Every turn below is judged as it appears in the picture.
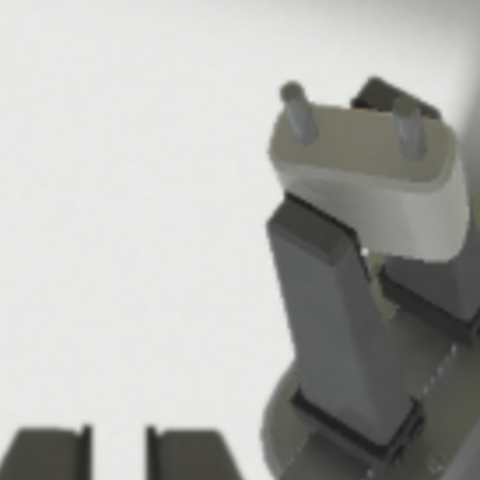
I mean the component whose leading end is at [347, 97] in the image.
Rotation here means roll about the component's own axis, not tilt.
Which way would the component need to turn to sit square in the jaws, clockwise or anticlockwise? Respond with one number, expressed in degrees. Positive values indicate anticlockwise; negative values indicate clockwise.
-21
